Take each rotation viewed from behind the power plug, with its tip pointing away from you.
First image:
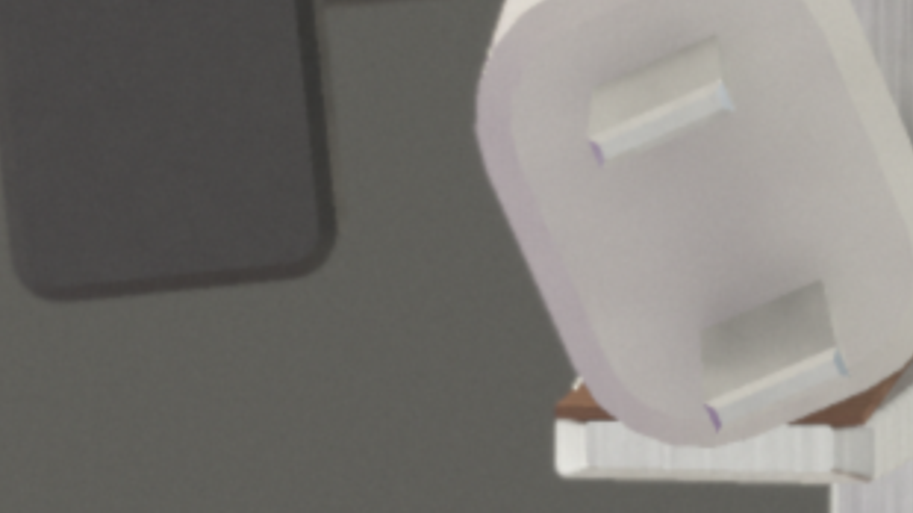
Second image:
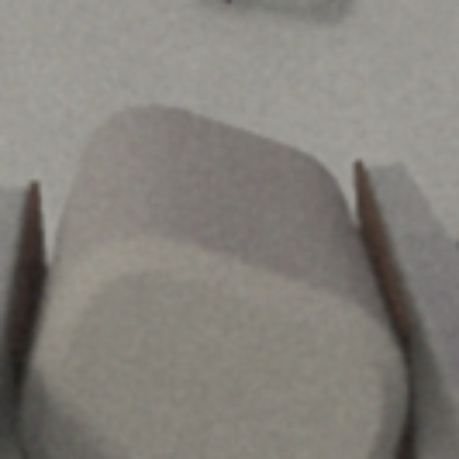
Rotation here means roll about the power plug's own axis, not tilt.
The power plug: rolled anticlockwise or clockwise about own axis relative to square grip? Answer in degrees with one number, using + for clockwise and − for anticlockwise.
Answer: +22.8

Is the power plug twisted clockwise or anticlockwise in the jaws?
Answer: clockwise
